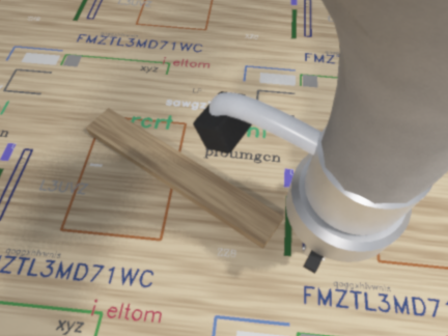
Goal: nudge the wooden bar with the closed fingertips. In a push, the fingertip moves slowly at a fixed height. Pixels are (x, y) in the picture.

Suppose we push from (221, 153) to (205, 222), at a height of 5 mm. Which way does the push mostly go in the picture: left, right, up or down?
down

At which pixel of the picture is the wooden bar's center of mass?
(179, 172)

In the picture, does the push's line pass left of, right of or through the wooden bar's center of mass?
Right of it

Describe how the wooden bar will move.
It slides, and turns clockwise by about 25° (seen from above).
